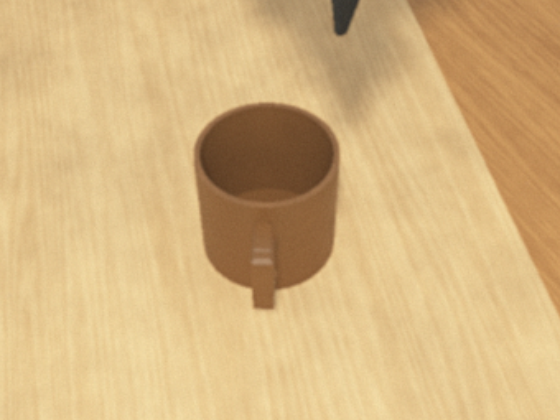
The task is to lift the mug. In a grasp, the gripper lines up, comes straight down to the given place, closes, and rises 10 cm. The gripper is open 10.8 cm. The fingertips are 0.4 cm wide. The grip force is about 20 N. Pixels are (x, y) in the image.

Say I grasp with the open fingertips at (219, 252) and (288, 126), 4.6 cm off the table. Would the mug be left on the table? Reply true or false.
false
